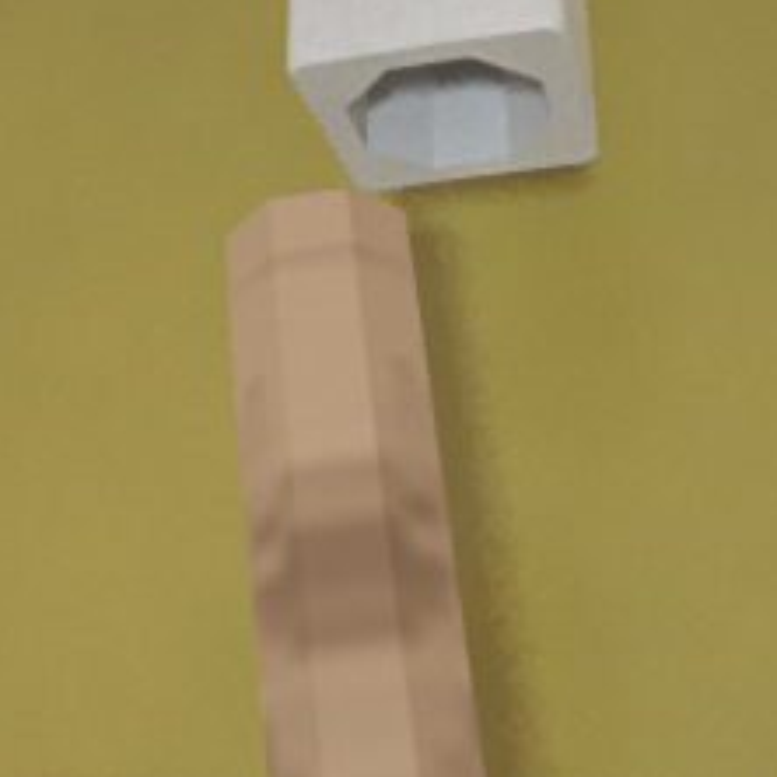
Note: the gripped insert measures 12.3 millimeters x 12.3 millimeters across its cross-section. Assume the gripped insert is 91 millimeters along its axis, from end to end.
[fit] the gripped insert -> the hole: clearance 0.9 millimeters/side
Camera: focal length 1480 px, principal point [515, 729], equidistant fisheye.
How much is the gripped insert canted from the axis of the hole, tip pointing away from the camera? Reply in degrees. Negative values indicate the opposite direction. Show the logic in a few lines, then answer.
If it were straight, the gripped insert would be seen about 62° from end-on
It's seen about 54° from end-on
Its back end leans 62 - 54 = 8° nearer to the camera, so its tip points further from the camera
Final answer: 8
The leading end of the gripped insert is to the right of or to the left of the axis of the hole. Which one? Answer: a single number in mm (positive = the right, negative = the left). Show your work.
Tip at [318, 235], hole at [451, 115]
Gap along the axis ≈ 10.0 mm
Pushed straight in, it lands at [319, 114]
Its miss has a component of 131.8 px to the left
Scale that way ≈ 14.02 px/mm
Offset = 131.8 / 14.02 = 9.4 mm
Final answer: -9.4
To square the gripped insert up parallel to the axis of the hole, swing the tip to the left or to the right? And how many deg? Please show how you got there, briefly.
Tip at [318, 235]
30 mm back along its center line: [362, 639]
If it were straight, that would be at [321, 662]
The difference has a component of 44.0 px to the right
At about 16.22 px/mm, that's 44.0 / 16.22 = 2.7 mm
Its back end leans asin(2.7 / 30) = 5° that way, so its tip points to the left
Final answer: Right, 5 deg
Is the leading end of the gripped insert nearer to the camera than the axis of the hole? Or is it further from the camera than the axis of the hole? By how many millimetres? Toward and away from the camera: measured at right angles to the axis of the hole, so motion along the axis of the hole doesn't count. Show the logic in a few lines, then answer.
Tip at [318, 235], hole at [451, 115]
Gap along the axis ≈ 10.0 mm
Pushed straight in, it lands at [319, 114]
Its miss has a component of 3.5 px nearer to the camera
Scale that way ≈ 7.33 px/mm
Offset = 3.5 / 7.33 = 0.5 mm
Final answer: Nearer, 0.5 mm
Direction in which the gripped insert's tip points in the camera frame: [-0.14, -0.95, 0.28]
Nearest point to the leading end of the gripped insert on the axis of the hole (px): [454, 235]
